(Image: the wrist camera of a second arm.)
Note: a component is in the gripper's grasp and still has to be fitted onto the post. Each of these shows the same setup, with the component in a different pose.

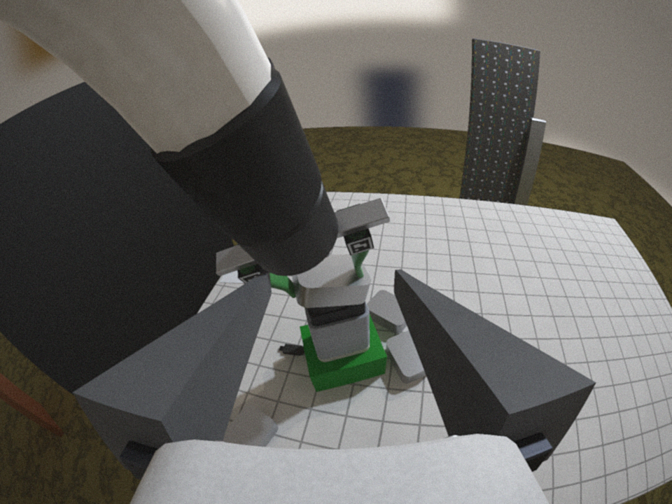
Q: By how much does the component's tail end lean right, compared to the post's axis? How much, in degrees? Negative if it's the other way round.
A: 15
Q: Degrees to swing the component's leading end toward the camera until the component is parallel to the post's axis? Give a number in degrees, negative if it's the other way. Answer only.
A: -5

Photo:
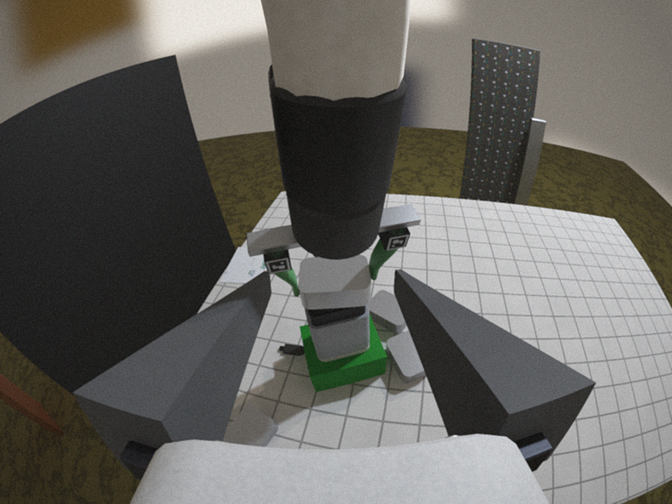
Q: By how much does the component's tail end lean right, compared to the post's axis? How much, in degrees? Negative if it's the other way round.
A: 3
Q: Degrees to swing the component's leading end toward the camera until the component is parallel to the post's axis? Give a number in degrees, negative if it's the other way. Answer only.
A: 0
